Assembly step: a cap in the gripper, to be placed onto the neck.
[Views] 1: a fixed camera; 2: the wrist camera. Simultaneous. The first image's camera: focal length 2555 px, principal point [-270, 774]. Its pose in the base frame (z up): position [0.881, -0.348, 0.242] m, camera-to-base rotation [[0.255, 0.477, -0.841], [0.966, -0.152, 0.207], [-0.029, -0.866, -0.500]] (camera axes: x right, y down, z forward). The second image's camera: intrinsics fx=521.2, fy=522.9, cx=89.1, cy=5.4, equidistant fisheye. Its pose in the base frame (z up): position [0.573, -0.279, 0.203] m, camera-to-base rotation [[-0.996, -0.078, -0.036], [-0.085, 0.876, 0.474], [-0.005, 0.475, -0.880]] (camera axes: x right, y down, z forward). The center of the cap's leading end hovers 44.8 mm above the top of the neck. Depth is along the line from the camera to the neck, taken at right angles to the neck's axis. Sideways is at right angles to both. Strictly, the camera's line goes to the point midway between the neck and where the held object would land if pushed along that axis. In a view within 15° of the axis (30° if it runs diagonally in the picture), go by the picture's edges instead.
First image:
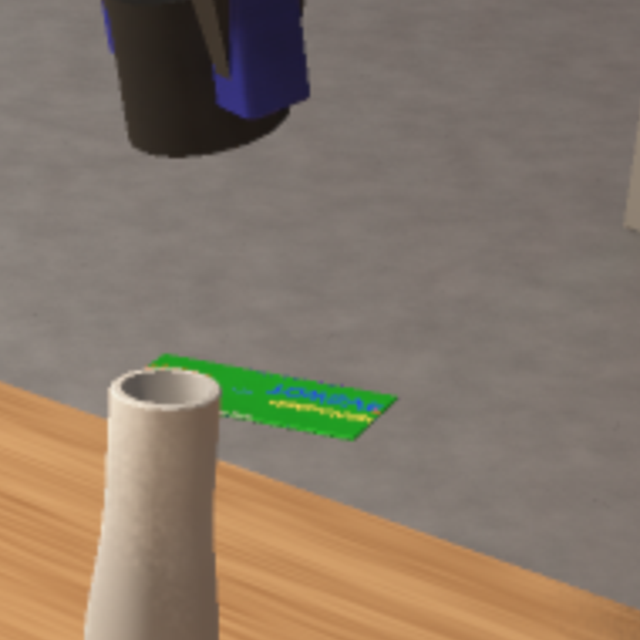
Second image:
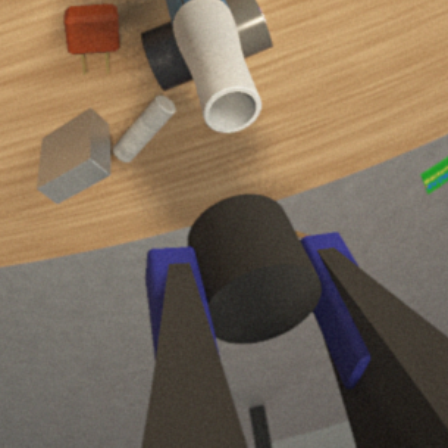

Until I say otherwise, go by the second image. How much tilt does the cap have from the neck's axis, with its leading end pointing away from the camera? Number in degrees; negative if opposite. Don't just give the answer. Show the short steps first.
Leading end at [237, 234]
20 mm back along its center line: [260, 295]
If it were straight, that would be at [254, 308]
The difference has a component of 8.6 px nearer to the camera
At about 2.09 px/mm, that's 8.6 / 2.09 = 4.1 mm
Its back end leans asin(4.1 / 20) = 12° that way, so its leading end points further from the camera
So: 12

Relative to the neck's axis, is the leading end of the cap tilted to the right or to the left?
Left

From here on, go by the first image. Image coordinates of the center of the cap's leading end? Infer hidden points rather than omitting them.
[208, 124]

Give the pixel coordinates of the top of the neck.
[165, 387]

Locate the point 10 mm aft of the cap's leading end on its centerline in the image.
[199, 60]

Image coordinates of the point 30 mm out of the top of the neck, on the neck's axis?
[176, 205]

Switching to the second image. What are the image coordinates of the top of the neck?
[232, 111]

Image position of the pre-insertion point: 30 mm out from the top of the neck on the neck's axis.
[256, 185]

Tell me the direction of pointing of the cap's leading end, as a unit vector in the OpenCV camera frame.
[0.00, -0.27, 0.96]

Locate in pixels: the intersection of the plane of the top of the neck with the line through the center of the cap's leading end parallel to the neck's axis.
[206, 112]

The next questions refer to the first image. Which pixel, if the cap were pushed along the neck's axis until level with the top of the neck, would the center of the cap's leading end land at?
[190, 404]

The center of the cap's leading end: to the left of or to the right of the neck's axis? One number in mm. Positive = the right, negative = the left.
4.0

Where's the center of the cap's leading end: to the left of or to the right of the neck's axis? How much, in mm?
4.0 mm right

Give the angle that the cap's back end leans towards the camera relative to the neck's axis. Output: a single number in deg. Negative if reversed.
6

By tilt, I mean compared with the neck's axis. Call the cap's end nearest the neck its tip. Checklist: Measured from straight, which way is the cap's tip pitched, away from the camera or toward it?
The tip is pitched 6° away from the camera.
